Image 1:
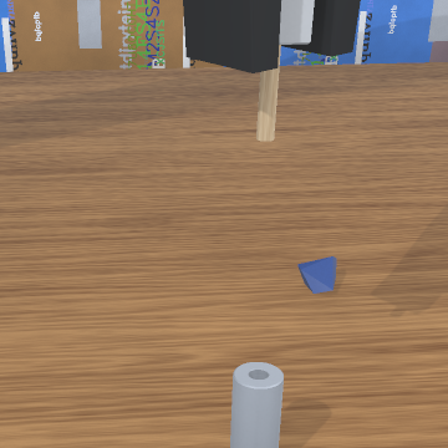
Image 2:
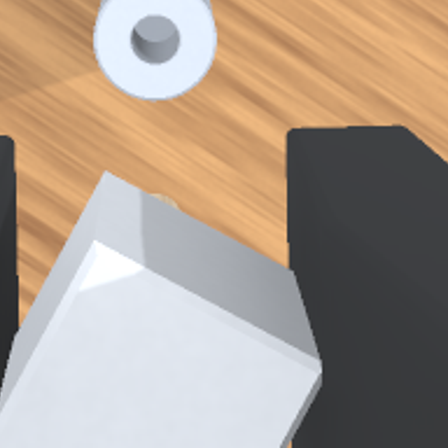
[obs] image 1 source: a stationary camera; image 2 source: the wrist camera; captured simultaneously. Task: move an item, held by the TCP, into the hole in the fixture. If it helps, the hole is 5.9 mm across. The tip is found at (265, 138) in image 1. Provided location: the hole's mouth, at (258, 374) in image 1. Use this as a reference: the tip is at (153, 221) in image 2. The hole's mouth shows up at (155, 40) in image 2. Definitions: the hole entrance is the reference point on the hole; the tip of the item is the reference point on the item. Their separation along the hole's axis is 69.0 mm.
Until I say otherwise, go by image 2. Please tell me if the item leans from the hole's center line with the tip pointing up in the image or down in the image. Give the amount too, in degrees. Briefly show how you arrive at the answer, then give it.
Tip at (153, 221)
30 mm back along its center line: (150, 353)
If it were straight, that would be at (151, 363)
The difference has a component of 9.5 px up in the image
At about 16.49 px/mm, that's 9.5 / 16.49 = 0.6 mm
Its back end leans asin(0.6 / 30) = 1° that way, so its tip points down in the image
Final answer: down, 1 degree

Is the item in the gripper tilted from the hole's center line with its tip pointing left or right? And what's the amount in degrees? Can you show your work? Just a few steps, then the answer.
Tip at (153, 221)
30 mm back along its center line: (150, 353)
If it were straight, that would be at (151, 363)
The difference has a component of 0.7 px left
At about 16.7 px/mm, that's 0.7 / 16.7 = 0.0 mm
Its back end leans asin(0.0 / 30) = 0° that way
Final answer: 0 degrees

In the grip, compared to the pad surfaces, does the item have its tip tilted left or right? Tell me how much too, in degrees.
right, 1 degree

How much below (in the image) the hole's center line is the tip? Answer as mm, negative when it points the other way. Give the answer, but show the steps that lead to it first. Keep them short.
Tip at (153, 221), hole at (155, 40)
Gap along the axis ≈ 69.0 mm
Pushed straight in, it lands at (156, 60)
Its miss has a component of 19.7 px down in the image
Scale that way ≈ 8.26 px/mm
Offset = 19.7 / 8.26 = 2.4 mm
Final answer: 2.4
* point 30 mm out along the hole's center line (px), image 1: (264, 281)
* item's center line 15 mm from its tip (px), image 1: (269, 78)
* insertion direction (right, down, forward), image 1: [0.01, 0.86, 0.50]
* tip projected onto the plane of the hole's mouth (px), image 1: (252, 371)
